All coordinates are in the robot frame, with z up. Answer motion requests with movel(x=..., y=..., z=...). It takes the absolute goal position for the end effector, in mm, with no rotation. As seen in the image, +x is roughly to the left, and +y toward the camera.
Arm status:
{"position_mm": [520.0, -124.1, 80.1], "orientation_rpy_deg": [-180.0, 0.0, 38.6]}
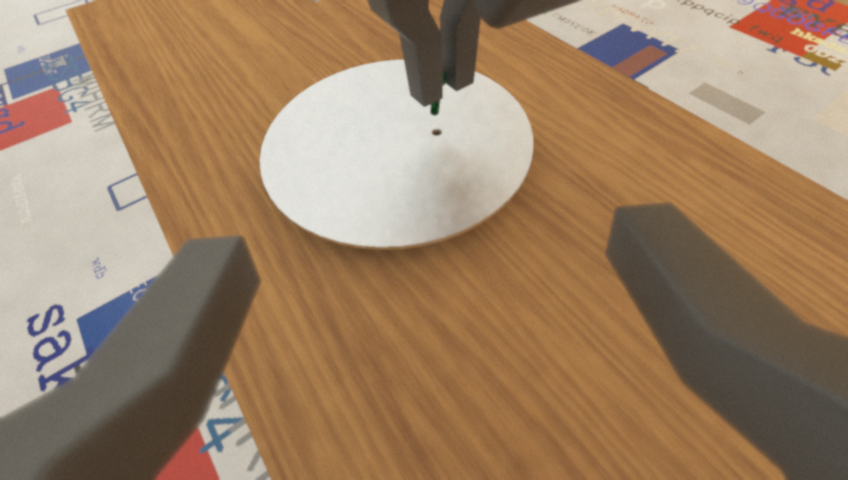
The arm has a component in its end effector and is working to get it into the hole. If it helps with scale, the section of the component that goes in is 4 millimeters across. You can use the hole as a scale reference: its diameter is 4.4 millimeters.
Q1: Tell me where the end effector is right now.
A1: [520.0, -124.1, 80.1]

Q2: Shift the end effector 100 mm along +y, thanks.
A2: movel(x=520.0, y=-24.1, z=80.1)

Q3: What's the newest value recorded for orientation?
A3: [-180.0, 0.0, 38.6]

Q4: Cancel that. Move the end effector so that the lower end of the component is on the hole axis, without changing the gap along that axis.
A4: movel(x=519.3, y=-123.3, z=80.1)
